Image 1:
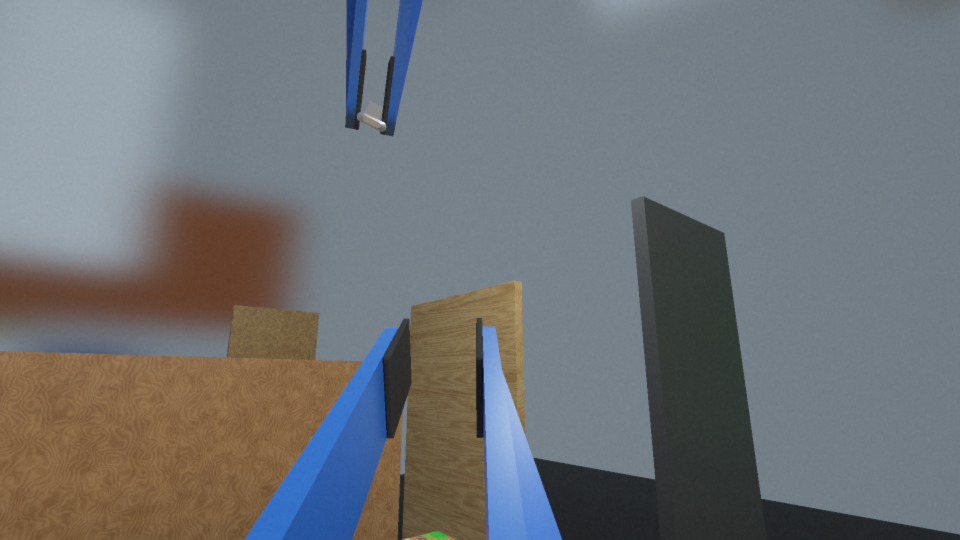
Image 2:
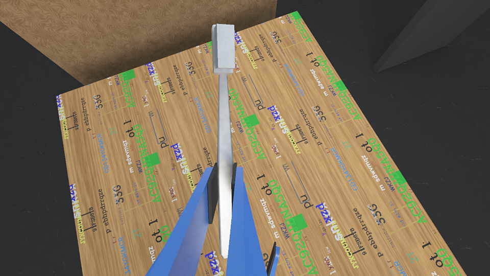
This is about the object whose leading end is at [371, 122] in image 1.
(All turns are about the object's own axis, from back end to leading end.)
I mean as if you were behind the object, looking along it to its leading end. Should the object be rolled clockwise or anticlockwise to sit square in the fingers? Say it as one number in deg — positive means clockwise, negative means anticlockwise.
15
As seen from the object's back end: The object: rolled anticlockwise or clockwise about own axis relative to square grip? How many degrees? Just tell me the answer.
Anticlockwise, 15°
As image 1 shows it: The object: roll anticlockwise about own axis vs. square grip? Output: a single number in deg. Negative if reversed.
-15
